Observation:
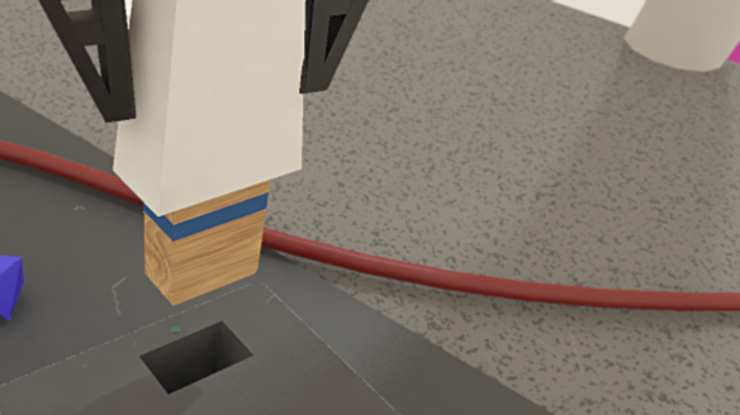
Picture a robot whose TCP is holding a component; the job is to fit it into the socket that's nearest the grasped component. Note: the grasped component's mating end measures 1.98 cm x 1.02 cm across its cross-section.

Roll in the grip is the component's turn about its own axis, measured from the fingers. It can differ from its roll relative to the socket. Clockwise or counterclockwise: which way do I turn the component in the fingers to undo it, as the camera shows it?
clockwise
